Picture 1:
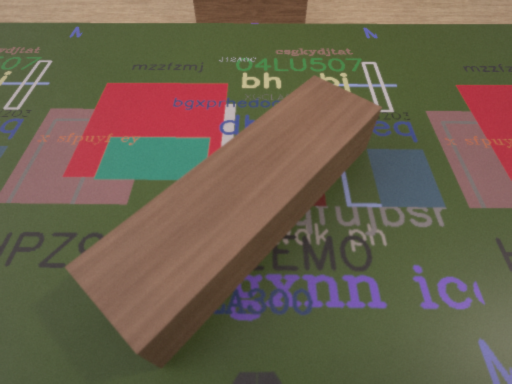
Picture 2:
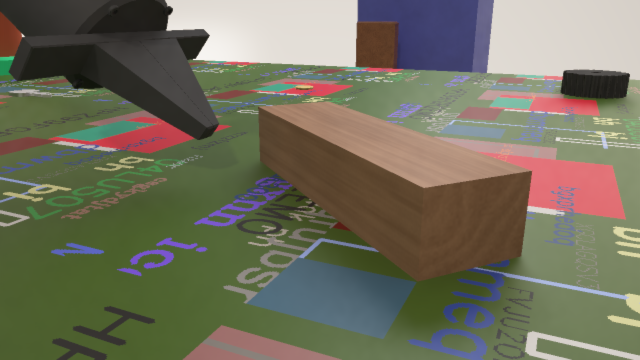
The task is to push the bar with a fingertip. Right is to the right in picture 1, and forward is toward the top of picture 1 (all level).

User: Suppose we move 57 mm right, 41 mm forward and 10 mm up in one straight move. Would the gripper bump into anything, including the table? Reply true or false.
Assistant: false

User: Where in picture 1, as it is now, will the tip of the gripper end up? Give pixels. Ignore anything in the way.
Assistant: [430, 231]

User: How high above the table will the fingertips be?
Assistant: 31 mm

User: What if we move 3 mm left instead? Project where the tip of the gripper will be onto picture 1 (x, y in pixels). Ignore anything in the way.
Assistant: [245, 381]

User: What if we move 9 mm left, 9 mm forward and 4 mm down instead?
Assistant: [227, 349]

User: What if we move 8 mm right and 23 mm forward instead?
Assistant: [281, 296]

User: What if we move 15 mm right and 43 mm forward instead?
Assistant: [298, 241]
